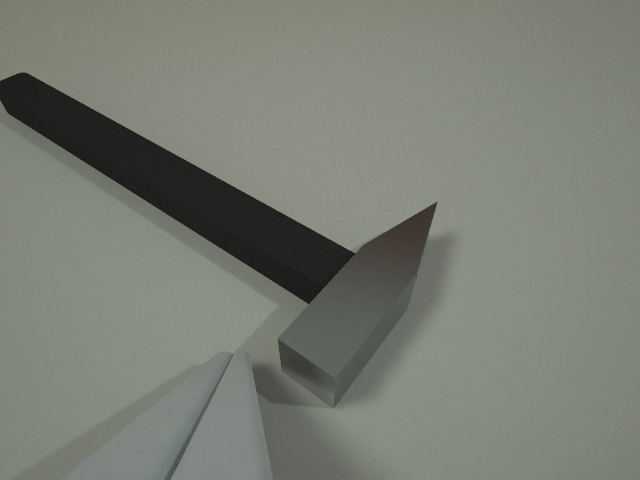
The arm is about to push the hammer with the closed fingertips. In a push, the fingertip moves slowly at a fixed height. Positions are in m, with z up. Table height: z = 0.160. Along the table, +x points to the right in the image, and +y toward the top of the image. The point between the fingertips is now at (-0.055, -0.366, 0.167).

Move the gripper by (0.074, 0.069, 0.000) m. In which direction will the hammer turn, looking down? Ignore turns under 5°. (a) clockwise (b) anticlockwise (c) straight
b

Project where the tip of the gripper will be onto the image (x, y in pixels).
(431, 211)

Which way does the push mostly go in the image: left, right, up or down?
right

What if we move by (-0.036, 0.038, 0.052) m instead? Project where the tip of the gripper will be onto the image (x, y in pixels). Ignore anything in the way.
(100, 157)
